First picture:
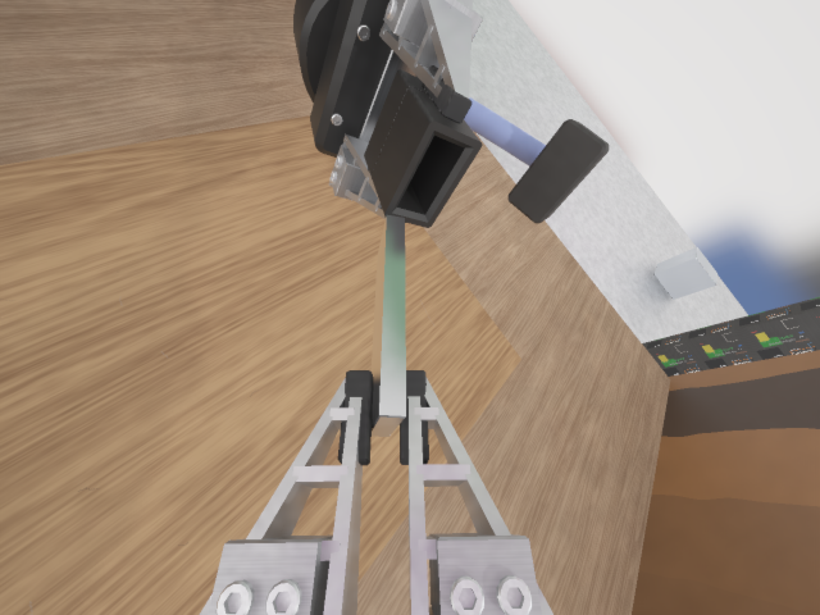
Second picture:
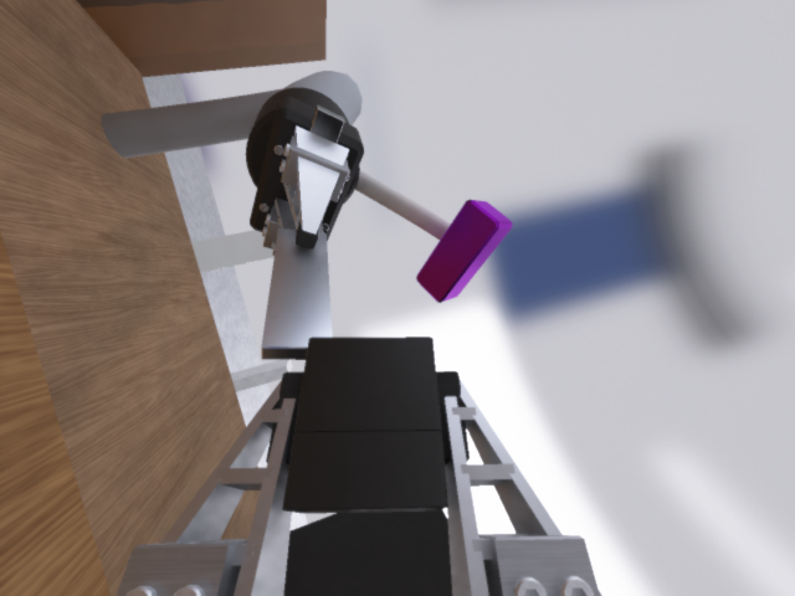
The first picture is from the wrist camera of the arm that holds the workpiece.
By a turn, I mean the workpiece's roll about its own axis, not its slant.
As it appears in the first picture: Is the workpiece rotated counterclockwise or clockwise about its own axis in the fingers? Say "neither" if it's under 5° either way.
Clockwise

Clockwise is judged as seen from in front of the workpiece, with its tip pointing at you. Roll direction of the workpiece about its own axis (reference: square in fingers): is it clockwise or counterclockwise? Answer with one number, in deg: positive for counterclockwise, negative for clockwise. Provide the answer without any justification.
12
